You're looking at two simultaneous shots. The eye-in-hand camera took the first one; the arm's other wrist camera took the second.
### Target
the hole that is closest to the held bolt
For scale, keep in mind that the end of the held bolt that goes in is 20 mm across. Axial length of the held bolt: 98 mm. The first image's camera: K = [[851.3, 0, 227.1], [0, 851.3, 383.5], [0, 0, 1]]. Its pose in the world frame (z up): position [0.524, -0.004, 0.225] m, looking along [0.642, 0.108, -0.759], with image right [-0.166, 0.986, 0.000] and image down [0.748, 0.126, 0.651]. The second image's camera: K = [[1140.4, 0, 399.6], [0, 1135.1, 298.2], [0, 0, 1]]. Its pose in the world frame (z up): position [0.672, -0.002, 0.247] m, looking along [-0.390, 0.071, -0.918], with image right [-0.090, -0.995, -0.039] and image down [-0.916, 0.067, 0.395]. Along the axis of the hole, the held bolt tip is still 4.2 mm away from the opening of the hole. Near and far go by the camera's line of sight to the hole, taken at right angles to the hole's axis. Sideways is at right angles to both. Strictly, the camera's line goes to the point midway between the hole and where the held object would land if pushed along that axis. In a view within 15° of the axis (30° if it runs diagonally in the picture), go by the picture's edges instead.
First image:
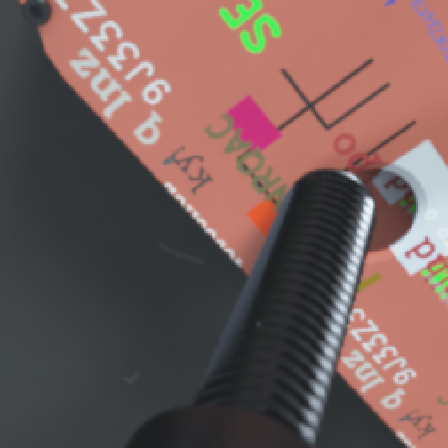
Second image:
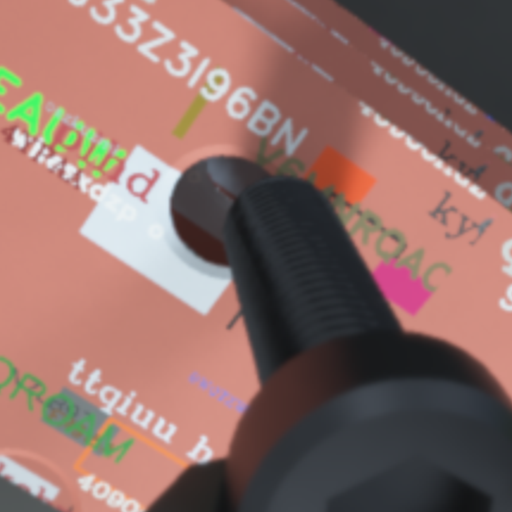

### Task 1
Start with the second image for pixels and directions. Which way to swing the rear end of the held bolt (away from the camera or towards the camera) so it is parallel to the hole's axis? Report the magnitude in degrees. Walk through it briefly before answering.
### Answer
Tip at (280, 229)
50 mm back along its center line: (325, 341)
If it were straight, that would be at (228, 358)
The difference has a component of 50.6 px towards the camera
At about 6.84 px/mm, that's 50.6 / 6.84 = 7.4 mm
Its rear end leans asin(7.4 / 50) = 9° that way, so its tip points away from the camera
Final answer: away, 9°

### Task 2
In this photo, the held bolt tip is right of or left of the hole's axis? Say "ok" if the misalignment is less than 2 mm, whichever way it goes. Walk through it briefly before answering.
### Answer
Tip at (280, 229), hole at (227, 214)
Gap along the axis ≈ 4.2 mm
Pushed straight in, it lands at (284, 221)
Its miss has a component of 54.0 px right
Scale that way ≈ 5.81 px/mm
Offset = 54.0 / 5.81 = 9.3 mm
Final answer: right

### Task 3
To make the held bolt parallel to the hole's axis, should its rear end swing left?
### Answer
yes
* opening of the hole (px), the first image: (369, 215)
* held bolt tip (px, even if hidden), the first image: (330, 209)
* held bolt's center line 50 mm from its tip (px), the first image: (281, 347)
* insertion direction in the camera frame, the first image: [0.00, -0.65, 0.76]
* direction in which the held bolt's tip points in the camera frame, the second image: [-0.21, -0.35, 0.91]
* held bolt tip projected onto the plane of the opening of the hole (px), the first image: (328, 200)

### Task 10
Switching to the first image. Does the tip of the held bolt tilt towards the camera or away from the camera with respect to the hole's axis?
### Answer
away

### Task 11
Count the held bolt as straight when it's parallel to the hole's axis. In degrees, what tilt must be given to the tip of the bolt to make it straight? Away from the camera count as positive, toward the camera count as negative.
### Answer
-6°
